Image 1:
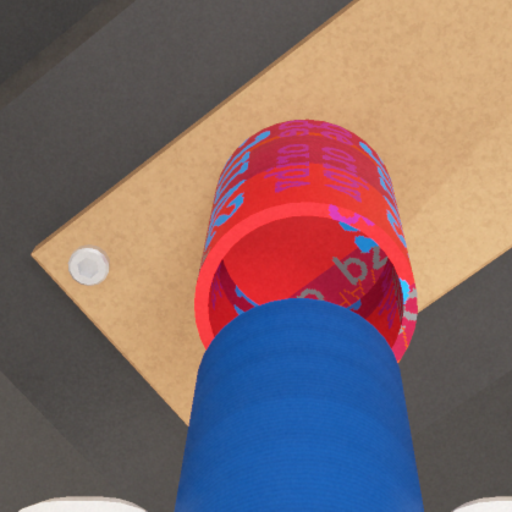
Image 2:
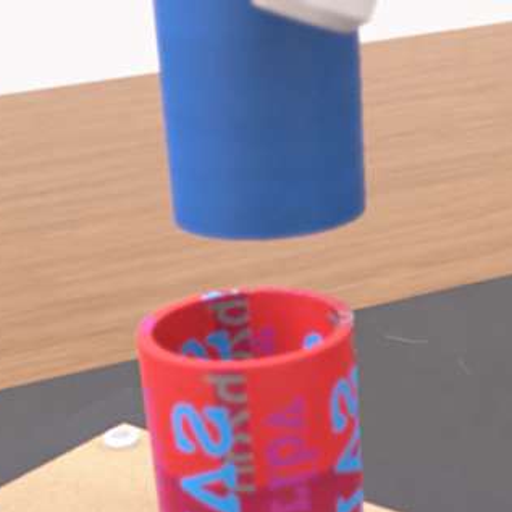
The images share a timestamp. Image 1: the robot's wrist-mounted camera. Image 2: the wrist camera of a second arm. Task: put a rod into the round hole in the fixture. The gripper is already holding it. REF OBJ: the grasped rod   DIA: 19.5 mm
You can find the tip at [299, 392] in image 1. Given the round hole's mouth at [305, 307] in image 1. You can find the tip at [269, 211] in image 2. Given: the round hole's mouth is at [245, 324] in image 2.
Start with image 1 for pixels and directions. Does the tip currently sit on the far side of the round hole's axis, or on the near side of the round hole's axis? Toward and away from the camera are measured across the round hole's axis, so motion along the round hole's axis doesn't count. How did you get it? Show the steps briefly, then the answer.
Image 1: tip at [299, 392], round hole at [305, 307]
Image 2: tip at [269, 211], round hole at [245, 324]
Let g be the gap along the axis, d the offset away from image 1's camera, and s the offset to the right in image 1
s ≈ -0.7 mm
In image 1 it looks 8.0 mm out along the axis: 0.4 g + 0.91 d + 0.01 s = 8.0
In image 2 it looks 11.2 mm out along the axis: 0.93 g + 0.06 d + 0.36 s = 11.2
Solving: g = 12.1 mm, d = 3.5 mm
Answer: far side

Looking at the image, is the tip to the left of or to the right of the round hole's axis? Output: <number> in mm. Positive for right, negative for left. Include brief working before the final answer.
Tip at [299, 392], round hole at [305, 307]
Gap along the axis ≈ 12.1 mm
Pushed straight in, it lands at [299, 338]
Its miss has a component of 7.1 px left
Scale that way ≈ 9.69 px/mm
Offset = 7.1 / 9.69 = 0.7 mm
Answer: -0.7
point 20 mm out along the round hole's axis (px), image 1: [307, 400]
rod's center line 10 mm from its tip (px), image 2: [263, 112]
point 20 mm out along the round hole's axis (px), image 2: [228, 136]
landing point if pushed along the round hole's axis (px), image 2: [278, 321]

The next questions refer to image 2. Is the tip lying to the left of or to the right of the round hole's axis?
right

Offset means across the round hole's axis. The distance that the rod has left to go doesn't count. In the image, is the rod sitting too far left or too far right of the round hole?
Right
